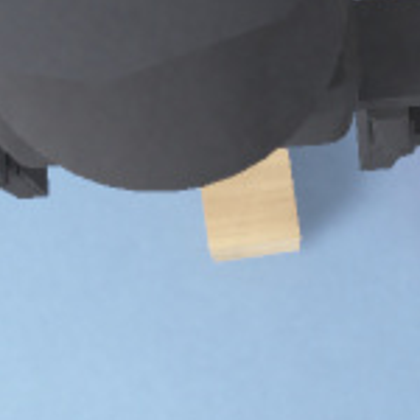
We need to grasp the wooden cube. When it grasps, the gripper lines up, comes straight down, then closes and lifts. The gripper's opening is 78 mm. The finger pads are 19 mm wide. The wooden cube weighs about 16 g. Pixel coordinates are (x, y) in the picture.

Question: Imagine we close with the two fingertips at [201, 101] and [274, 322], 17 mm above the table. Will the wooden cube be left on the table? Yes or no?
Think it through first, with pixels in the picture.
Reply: Way in: clear.
The fingers overlap it by 13 mm from their tips.
Width at the pads: 32 mm
Once gripped, the pads press on it head-on.
Weight: about 16 g
Center of mass: [249, 206], 6 mm horizontally from the middle of where it's gripped
The pads can hold that.
Answer: No
